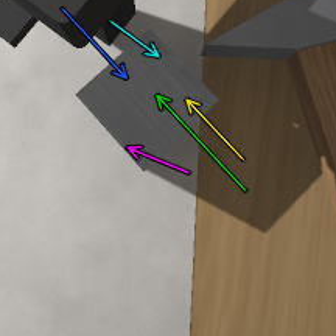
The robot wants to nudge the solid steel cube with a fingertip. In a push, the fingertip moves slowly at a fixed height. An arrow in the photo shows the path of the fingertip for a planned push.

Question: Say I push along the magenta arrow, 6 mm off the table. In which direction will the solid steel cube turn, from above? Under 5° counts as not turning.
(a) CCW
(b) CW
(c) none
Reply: b
